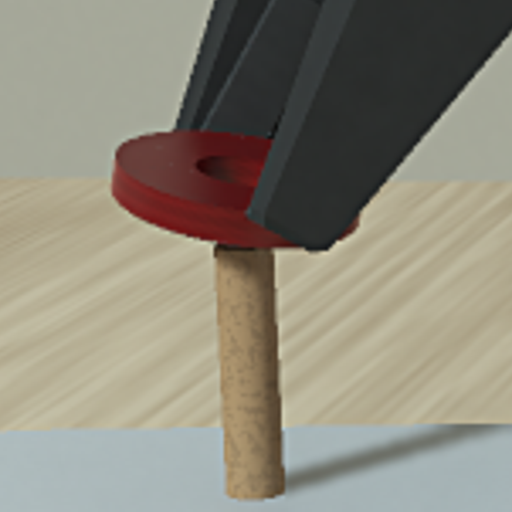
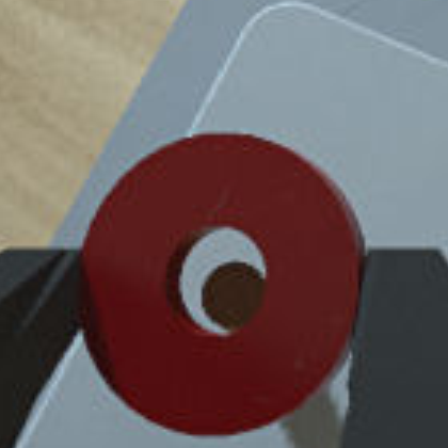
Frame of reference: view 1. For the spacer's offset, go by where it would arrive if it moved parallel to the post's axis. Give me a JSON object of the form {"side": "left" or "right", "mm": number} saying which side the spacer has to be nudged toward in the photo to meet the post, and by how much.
{"side": "right", "mm": 1}
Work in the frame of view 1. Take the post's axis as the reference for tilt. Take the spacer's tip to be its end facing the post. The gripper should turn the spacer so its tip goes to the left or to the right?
So the tip goes to the right.
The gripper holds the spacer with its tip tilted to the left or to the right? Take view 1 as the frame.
The tip is tilted to the left.
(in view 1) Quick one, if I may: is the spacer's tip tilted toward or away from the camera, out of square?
Away
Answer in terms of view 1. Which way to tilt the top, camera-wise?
Away from the camera.
